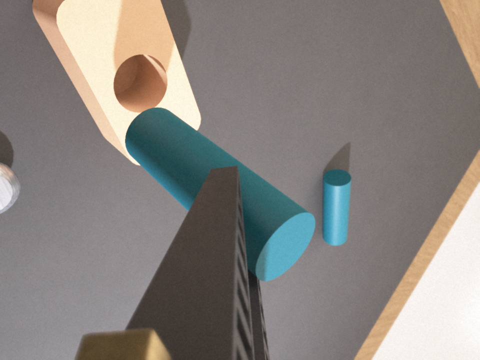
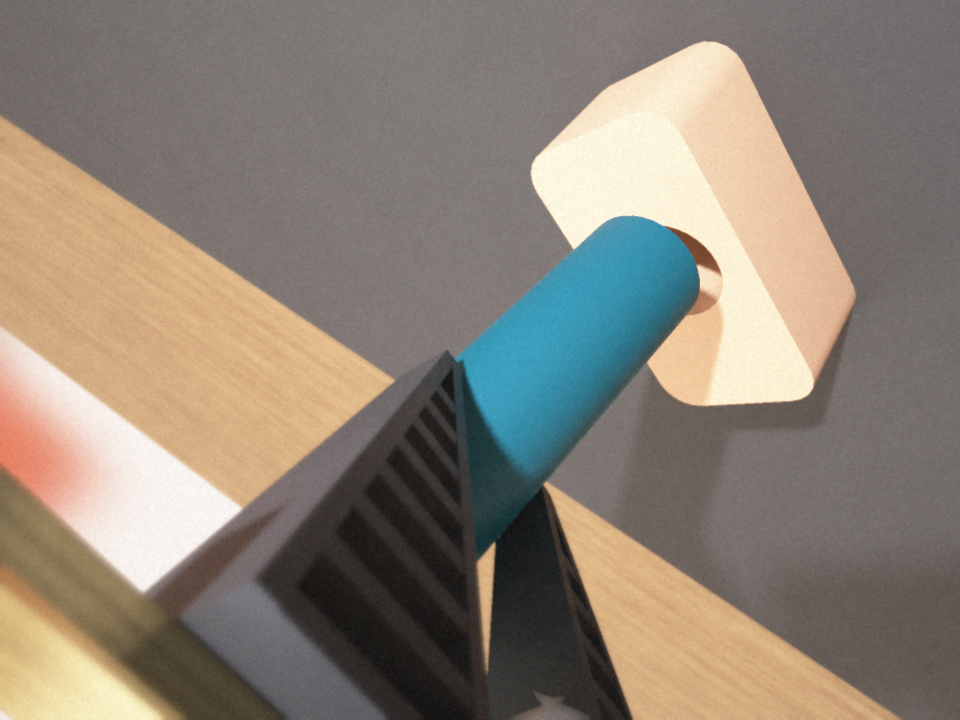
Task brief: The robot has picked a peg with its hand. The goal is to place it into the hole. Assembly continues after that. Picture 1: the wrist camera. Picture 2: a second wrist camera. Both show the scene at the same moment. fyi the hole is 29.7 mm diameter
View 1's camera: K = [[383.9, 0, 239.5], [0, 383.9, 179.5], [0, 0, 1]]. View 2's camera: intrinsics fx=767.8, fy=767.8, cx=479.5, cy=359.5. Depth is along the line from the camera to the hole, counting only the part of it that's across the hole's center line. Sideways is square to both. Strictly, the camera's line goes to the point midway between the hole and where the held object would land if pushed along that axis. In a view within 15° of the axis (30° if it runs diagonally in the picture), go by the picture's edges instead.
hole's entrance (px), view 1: [141, 84]
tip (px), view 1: [152, 135]
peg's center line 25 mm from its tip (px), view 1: [181, 159]
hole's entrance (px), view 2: [668, 271]
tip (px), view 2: [642, 270]
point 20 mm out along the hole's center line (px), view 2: [635, 318]
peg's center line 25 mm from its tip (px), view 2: [584, 330]
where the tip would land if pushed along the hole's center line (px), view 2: [682, 216]
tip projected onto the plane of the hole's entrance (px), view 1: [131, 120]
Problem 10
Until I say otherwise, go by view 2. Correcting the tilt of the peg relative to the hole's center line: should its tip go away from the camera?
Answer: no
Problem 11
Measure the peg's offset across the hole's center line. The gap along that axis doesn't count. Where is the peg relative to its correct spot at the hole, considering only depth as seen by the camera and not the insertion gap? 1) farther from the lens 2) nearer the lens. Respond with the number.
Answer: 2
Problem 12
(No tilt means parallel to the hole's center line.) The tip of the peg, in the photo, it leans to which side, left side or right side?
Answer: right
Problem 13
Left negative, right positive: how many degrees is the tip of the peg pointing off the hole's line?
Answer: 5°
